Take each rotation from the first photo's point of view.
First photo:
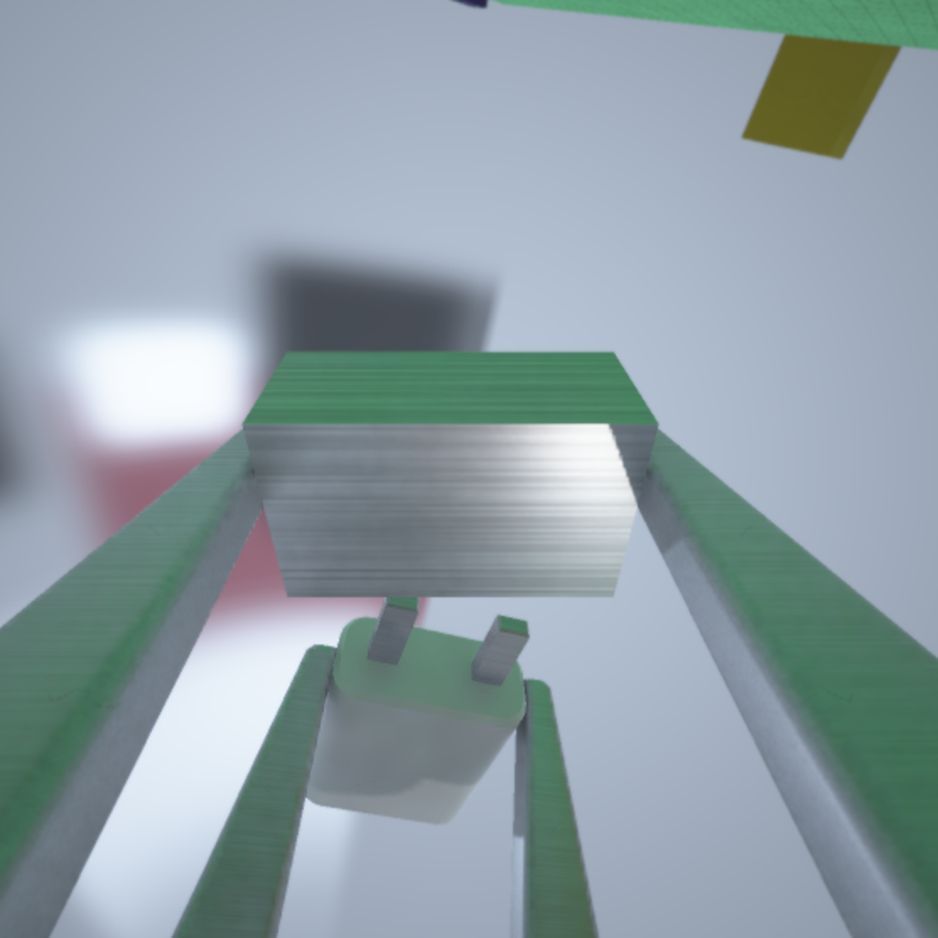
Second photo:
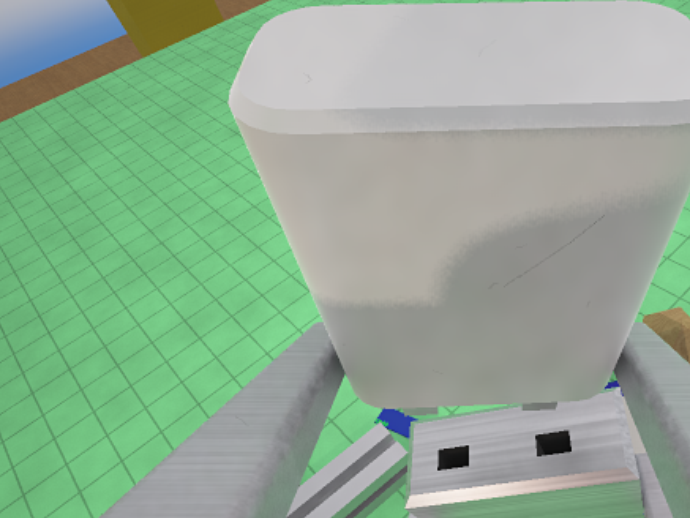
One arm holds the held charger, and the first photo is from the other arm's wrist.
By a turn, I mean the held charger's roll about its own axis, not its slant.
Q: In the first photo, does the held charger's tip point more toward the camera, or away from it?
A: toward
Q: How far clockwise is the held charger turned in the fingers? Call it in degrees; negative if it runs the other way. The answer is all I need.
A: 2.7
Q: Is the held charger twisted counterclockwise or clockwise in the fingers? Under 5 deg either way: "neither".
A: neither
